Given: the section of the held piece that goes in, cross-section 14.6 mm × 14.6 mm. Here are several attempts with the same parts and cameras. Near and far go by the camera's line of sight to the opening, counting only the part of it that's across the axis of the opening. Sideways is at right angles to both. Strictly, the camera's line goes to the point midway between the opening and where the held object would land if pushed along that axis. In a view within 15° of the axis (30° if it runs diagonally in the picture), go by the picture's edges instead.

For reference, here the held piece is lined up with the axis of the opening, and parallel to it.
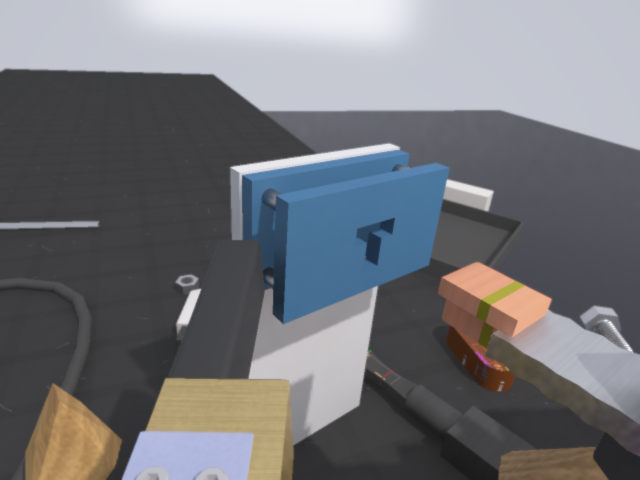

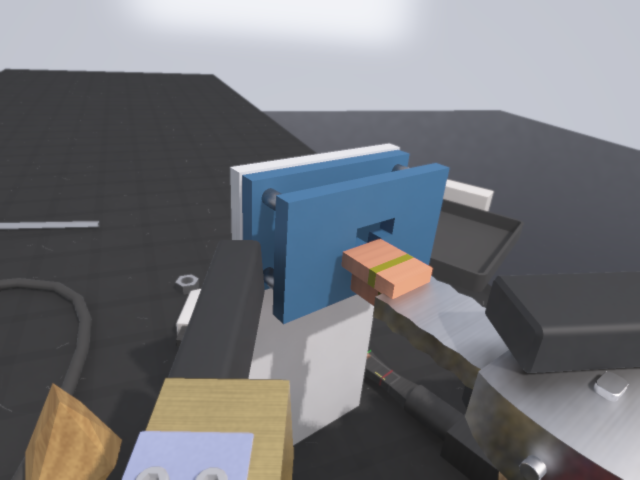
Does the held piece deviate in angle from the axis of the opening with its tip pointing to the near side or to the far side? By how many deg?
0°
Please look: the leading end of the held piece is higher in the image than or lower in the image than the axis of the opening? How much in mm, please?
lower, 7.4 mm
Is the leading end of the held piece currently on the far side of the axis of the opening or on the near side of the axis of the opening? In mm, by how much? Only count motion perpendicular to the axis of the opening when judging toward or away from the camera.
near side, 3.4 mm
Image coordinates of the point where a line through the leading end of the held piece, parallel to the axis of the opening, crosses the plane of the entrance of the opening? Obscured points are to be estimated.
(354, 263)
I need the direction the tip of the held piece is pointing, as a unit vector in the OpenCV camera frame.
[-0.61, -0.40, 0.68]

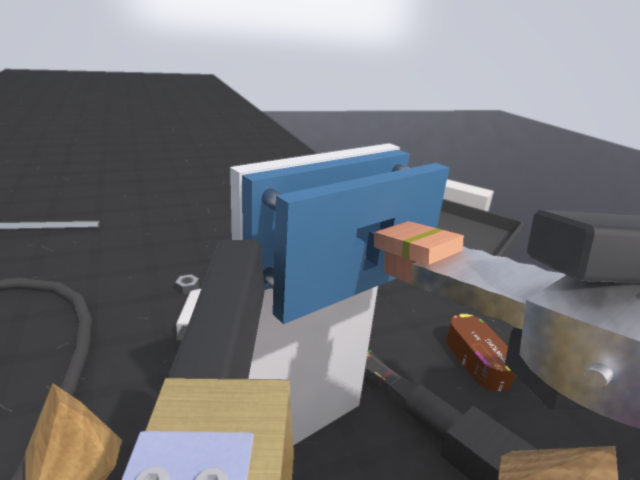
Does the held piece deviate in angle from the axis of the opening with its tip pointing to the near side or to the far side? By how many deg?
far side, 5°
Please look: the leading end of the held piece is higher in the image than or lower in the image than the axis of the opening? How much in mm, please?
higher, 1.9 mm
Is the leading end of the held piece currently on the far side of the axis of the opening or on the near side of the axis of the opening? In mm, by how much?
far side, 3.7 mm
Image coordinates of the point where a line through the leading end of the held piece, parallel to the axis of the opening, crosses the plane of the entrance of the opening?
(382, 244)
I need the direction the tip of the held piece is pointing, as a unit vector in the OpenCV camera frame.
[-0.62, -0.23, 0.75]

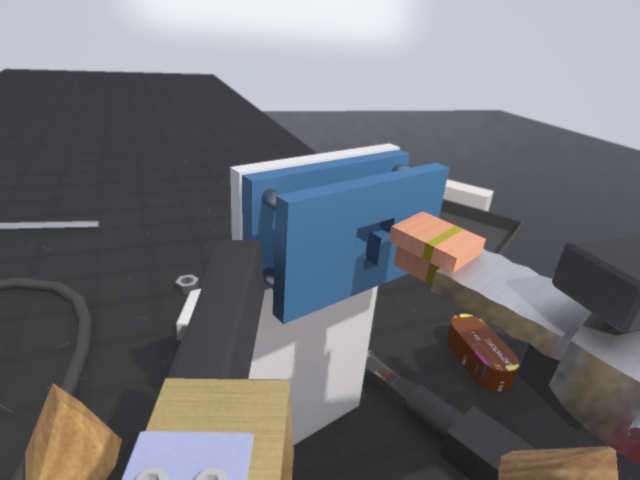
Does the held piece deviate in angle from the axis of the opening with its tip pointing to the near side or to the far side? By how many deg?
near side, 7°
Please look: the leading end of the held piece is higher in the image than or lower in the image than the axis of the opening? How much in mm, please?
higher, 5.7 mm
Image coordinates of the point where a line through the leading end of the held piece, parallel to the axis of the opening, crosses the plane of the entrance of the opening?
(380, 229)
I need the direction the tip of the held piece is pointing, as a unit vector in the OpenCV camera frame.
[-0.70, -0.41, 0.59]

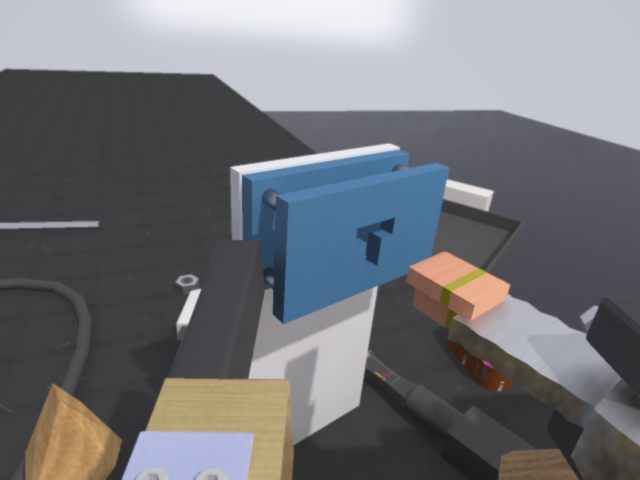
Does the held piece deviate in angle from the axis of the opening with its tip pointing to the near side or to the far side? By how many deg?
0°
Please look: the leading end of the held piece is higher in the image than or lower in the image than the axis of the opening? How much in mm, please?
lower, 1.4 mm
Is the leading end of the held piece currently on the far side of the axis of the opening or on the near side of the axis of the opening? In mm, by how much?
far side, 1.0 mm
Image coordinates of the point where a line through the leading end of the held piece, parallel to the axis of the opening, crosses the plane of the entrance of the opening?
(372, 251)
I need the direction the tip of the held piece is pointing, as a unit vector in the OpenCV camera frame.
[-0.61, -0.40, 0.68]

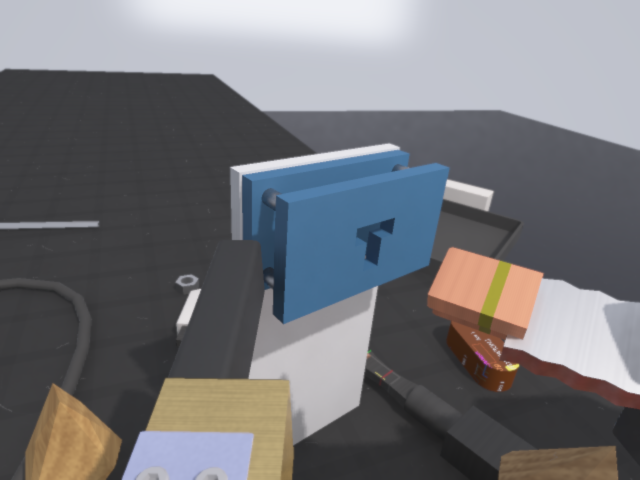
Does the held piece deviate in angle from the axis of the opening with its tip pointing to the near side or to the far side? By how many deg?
near side, 18°
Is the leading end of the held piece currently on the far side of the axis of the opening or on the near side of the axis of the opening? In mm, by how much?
near side, 12.0 mm
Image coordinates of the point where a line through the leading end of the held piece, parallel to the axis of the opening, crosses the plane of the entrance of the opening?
(349, 236)
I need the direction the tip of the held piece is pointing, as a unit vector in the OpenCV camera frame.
[-0.86, -0.28, 0.42]

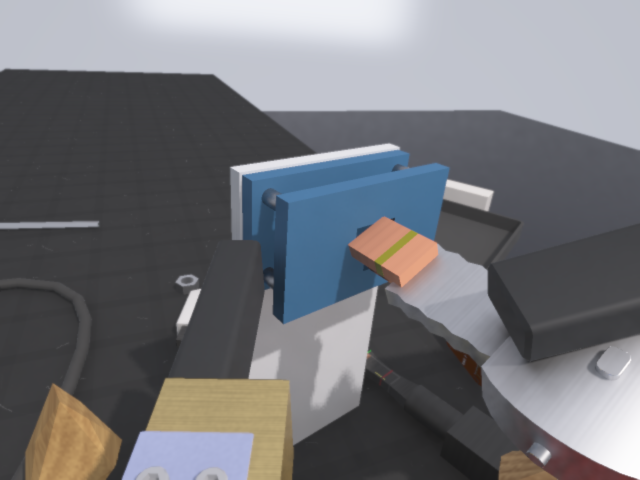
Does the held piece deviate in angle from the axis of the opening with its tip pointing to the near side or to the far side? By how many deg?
0°
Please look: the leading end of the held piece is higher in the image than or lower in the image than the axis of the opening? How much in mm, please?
lower, 0.8 mm
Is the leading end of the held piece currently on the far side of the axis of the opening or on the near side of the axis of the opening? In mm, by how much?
near side, 1.5 mm
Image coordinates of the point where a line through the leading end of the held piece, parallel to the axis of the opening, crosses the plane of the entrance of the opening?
(369, 247)
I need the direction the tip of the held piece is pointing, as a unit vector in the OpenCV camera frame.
[-0.61, -0.40, 0.68]

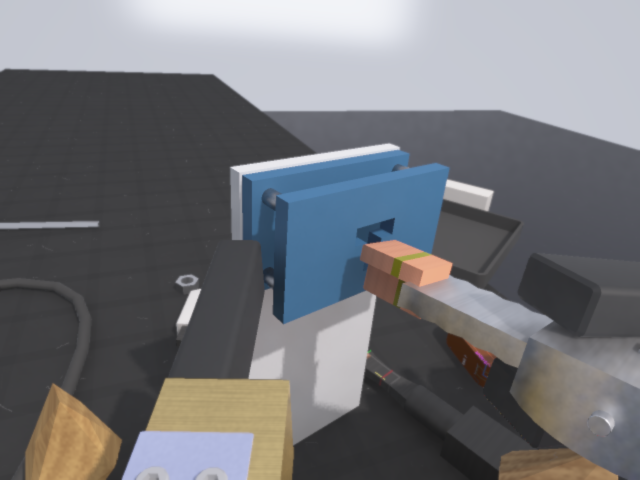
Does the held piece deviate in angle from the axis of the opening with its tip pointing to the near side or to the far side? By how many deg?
near side, 3°
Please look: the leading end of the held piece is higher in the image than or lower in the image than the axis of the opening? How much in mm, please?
lower, 4.7 mm
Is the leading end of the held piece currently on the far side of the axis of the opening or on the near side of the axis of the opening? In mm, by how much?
near side, 1.6 mm
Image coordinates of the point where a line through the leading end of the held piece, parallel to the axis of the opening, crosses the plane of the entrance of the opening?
(362, 258)
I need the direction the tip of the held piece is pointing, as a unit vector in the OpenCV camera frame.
[-0.69, -0.33, 0.65]
